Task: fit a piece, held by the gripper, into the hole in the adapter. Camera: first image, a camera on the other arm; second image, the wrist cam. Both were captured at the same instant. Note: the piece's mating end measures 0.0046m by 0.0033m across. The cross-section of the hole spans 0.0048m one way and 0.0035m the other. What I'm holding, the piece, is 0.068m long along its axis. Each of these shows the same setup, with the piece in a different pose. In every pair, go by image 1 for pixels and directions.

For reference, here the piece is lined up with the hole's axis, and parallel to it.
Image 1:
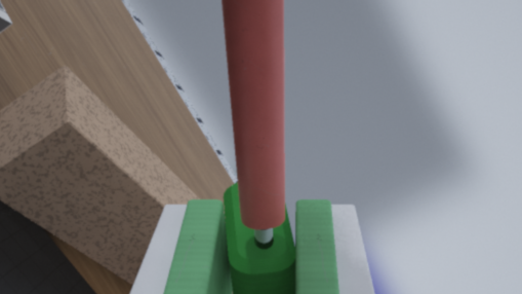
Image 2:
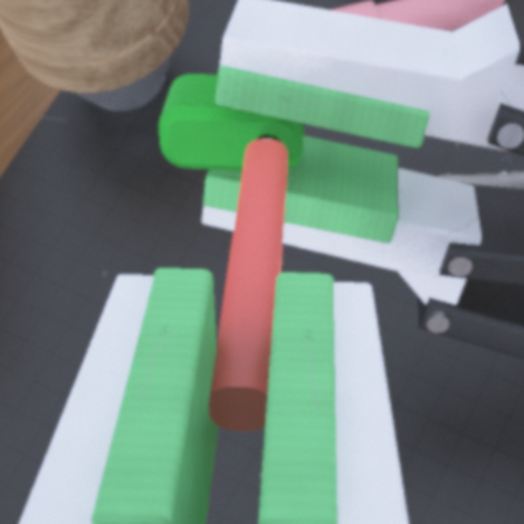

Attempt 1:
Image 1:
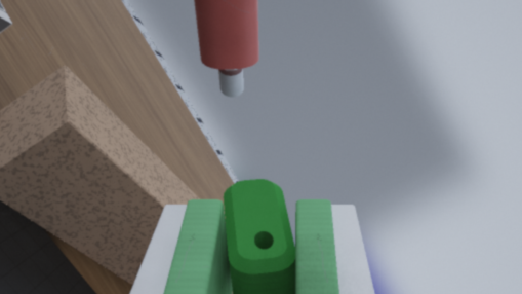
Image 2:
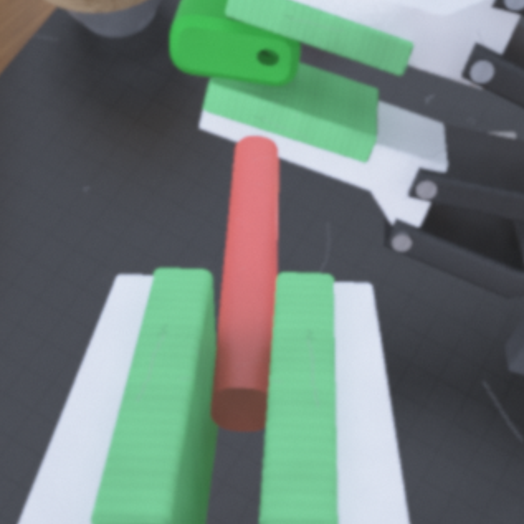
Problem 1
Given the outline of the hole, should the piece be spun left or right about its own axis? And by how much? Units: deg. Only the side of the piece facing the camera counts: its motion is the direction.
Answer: 0°
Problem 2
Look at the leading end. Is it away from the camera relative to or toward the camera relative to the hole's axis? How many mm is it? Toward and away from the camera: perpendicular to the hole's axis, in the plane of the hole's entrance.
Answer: toward, 0.2 mm
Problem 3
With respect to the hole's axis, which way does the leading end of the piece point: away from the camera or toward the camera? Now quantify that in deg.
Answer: away, 2°
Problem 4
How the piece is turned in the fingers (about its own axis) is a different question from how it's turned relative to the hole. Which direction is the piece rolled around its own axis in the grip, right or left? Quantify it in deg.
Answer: left, 6°
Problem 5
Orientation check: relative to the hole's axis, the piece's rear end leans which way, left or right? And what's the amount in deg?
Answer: right, 1°
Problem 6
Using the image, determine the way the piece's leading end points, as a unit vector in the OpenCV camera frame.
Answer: [-0.03, 0.68, 0.74]

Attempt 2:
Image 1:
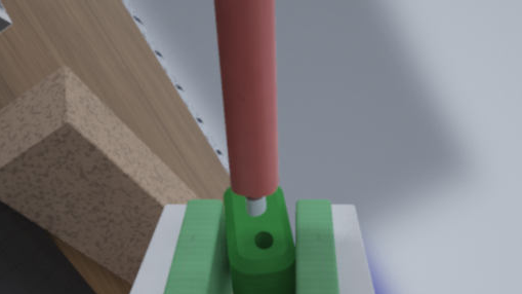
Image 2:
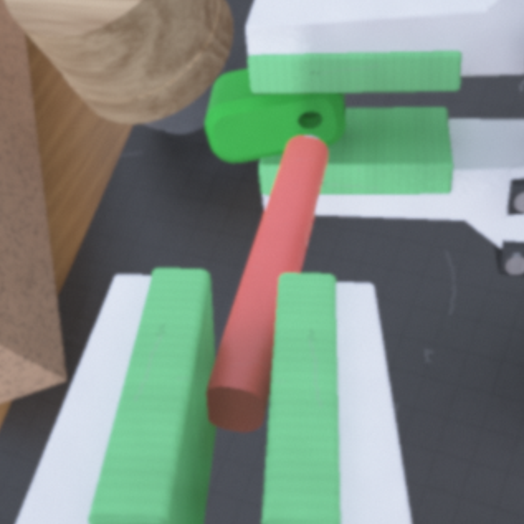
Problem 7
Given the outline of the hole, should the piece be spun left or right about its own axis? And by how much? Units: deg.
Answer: right, 19°
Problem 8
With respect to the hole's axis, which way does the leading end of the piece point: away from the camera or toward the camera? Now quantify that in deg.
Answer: toward, 7°
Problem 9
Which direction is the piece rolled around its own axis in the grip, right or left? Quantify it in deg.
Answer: left, 5°
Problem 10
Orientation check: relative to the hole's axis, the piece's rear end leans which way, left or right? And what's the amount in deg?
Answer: 0°
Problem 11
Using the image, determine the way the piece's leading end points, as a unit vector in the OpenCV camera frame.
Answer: [0.00, 0.78, 0.62]

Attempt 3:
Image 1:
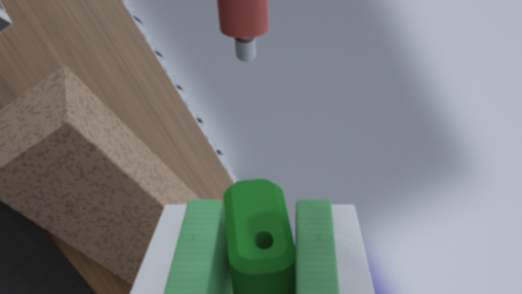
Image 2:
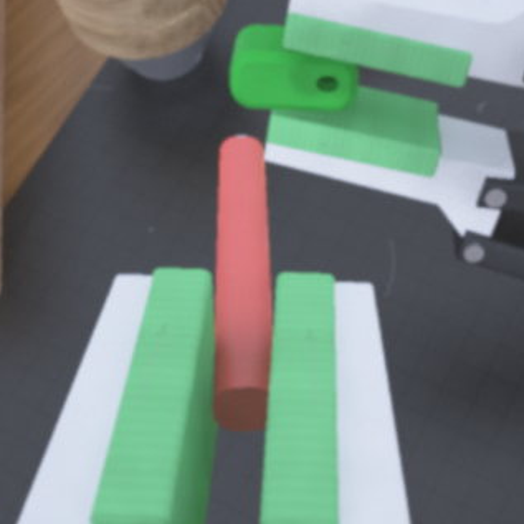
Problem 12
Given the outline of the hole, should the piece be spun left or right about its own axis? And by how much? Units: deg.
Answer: 0°
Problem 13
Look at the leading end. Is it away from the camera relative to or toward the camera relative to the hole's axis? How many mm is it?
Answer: away, 15.6 mm
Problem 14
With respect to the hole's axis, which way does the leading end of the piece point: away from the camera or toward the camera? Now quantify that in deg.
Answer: away, 4°
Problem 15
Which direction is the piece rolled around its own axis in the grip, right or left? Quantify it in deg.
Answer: 0°
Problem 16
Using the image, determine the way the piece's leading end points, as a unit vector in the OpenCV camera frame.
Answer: [-0.01, 0.64, 0.77]

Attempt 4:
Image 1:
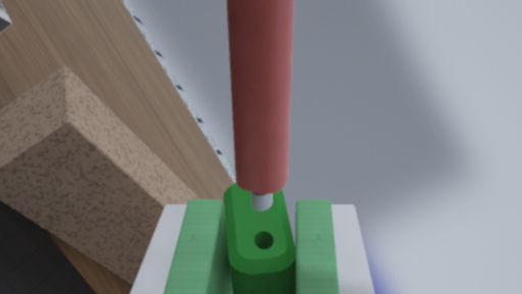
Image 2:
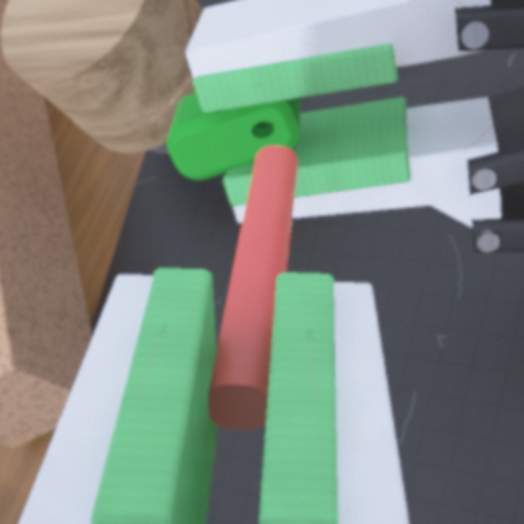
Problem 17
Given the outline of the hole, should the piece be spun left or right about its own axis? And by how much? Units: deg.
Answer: right, 23°
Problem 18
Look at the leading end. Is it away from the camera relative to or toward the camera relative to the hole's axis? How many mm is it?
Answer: toward, 3.6 mm
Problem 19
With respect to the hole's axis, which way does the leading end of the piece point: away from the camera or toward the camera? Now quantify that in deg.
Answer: toward, 1°
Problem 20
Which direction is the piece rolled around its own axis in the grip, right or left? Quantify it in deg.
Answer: left, 1°
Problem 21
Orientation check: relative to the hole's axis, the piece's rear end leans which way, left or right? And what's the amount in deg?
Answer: right, 2°
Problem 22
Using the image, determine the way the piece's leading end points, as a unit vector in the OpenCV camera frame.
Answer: [-0.04, 0.72, 0.70]

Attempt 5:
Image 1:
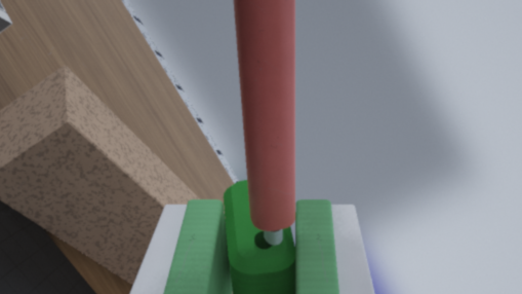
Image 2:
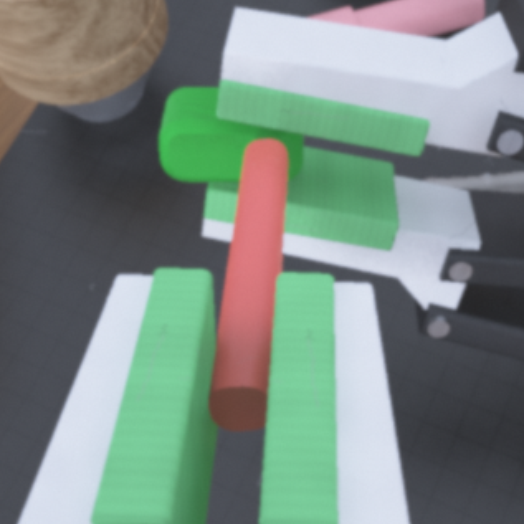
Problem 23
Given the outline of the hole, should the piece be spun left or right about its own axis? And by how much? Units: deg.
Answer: left, 8°
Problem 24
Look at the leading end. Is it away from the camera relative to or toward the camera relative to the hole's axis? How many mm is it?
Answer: away, 0.4 mm
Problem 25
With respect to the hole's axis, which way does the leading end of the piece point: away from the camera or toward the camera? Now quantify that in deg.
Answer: toward, 3°
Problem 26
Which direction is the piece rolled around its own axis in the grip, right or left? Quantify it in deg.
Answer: right, 8°
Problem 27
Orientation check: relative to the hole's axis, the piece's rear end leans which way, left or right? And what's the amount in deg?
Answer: 0°
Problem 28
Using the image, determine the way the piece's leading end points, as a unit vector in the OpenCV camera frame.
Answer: [0.00, 0.73, 0.68]
